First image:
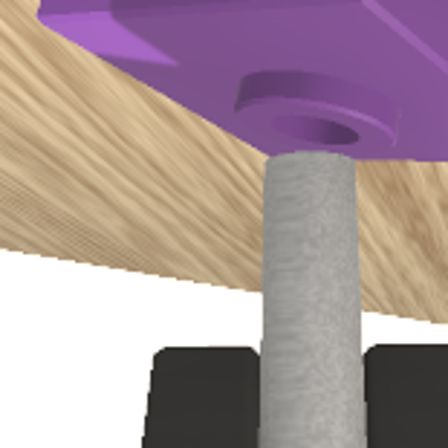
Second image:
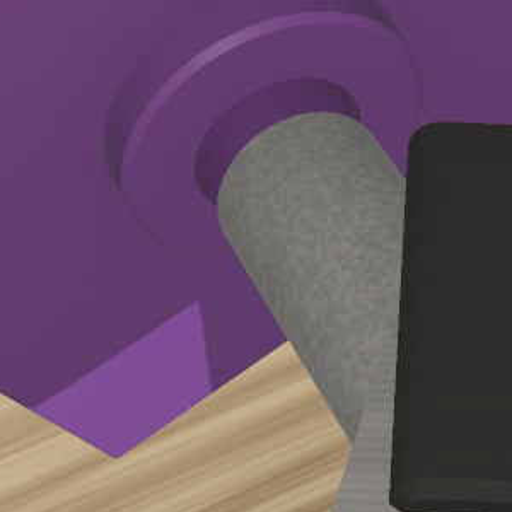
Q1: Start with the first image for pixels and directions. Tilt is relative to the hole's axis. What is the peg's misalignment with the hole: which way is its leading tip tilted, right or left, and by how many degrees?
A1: Left, 10 degrees
